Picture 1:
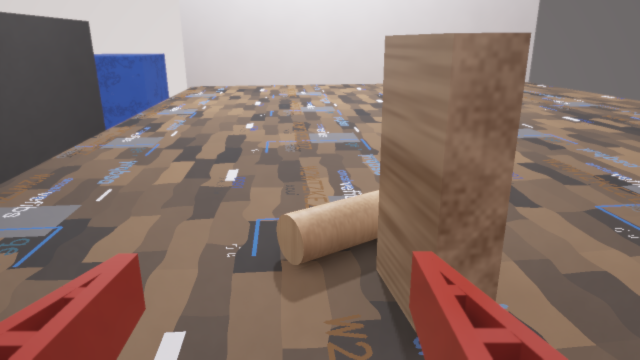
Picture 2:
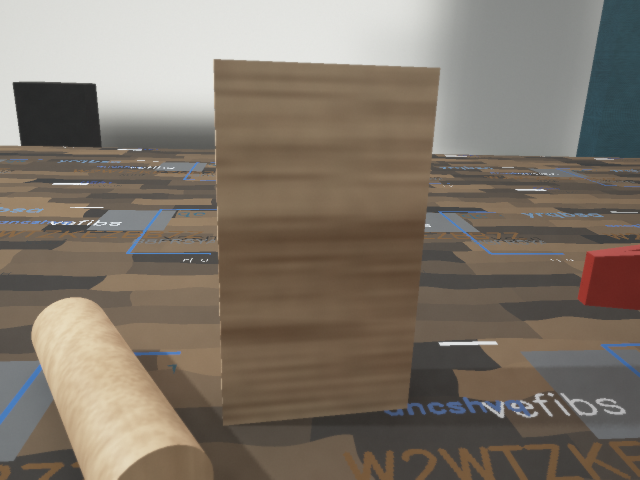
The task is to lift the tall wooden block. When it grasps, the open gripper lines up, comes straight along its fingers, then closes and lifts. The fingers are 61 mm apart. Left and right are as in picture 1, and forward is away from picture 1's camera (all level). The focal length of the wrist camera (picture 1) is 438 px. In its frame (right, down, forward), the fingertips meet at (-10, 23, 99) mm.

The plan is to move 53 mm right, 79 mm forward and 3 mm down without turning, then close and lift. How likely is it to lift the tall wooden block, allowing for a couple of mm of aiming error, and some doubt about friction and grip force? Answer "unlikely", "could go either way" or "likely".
likely

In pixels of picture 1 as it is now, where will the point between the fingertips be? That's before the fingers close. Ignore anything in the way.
(427, 183)

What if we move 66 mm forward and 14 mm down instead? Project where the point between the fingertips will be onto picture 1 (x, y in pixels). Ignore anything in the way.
(294, 222)

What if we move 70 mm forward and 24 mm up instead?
(292, 120)

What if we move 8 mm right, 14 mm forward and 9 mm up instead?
(313, 219)

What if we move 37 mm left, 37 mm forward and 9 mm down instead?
(170, 245)

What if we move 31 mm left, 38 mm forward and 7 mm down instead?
(190, 238)
